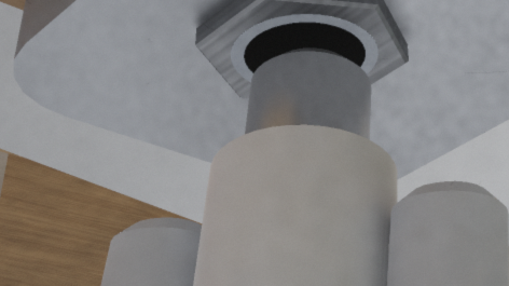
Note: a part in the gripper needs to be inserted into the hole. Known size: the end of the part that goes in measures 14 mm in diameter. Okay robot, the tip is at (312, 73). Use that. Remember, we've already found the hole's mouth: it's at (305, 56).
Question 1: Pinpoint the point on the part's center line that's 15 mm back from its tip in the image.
(304, 184)
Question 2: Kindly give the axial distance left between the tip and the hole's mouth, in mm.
2.4
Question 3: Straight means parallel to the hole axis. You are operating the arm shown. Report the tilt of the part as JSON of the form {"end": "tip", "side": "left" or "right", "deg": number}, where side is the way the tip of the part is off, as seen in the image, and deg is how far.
{"end": "tip", "side": "right", "deg": 4}
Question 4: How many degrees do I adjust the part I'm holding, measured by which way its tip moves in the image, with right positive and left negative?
-4°
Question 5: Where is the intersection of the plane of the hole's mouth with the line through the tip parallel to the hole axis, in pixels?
(312, 56)
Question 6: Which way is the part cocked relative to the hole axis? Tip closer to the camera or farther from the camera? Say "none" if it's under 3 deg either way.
farther
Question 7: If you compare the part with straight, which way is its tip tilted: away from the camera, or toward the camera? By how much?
Away from the camera, 4 degrees
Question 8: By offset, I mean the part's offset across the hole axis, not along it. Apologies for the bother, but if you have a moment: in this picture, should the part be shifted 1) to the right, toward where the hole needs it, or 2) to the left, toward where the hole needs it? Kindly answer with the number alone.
2
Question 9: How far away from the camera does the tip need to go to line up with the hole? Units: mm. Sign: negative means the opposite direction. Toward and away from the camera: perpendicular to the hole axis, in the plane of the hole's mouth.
-0.1
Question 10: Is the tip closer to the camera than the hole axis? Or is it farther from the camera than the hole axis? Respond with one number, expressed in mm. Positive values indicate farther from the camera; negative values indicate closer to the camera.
0.1
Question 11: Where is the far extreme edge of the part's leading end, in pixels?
(312, 96)
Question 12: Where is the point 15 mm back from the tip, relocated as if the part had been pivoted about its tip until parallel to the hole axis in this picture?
(313, 189)
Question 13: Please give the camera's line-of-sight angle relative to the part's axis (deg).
54
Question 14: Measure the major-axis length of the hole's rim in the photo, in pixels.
122
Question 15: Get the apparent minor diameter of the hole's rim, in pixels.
65
